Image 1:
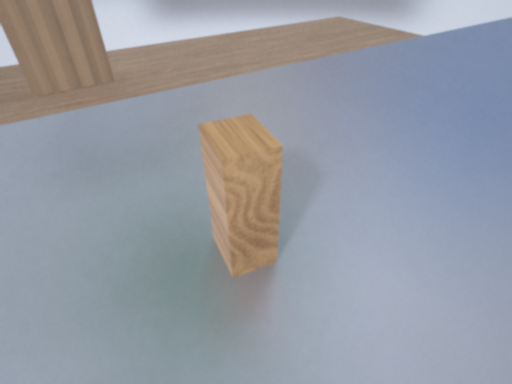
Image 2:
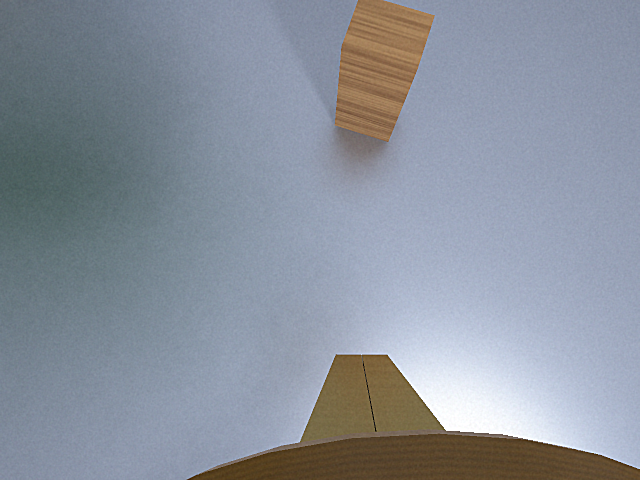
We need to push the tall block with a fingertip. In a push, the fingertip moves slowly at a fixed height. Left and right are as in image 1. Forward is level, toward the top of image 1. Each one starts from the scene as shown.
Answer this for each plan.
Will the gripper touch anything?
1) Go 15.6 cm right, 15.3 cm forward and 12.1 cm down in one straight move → Yes
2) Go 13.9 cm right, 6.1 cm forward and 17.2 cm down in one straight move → Yes
